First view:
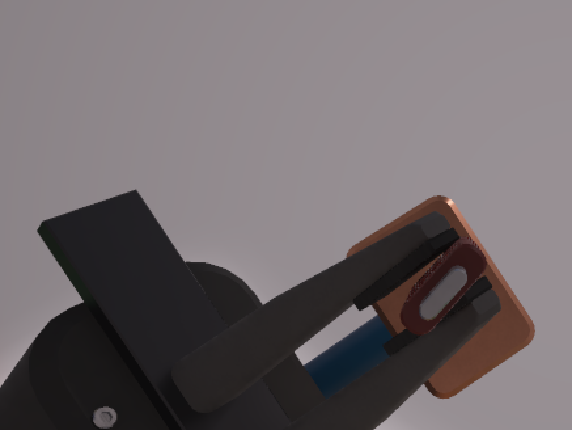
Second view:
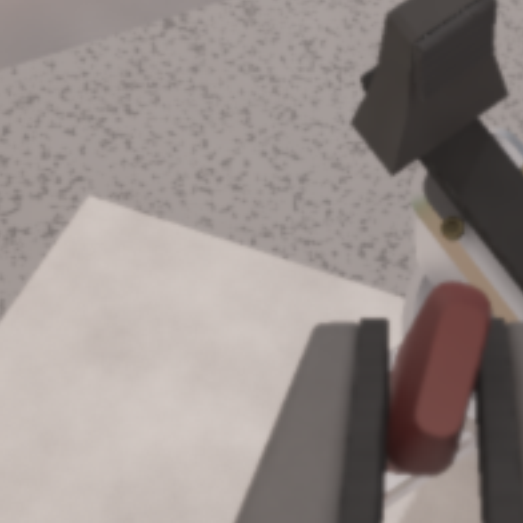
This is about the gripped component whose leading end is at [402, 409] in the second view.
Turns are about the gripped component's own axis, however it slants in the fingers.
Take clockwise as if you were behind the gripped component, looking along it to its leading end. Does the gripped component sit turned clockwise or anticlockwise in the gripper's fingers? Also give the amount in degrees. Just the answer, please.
clockwise, 15°
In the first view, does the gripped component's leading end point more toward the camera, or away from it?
toward
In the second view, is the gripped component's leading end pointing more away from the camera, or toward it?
away
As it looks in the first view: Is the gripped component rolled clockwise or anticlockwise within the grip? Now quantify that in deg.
anticlockwise, 15°
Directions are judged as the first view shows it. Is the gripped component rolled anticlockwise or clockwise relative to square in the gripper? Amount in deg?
anticlockwise, 15°
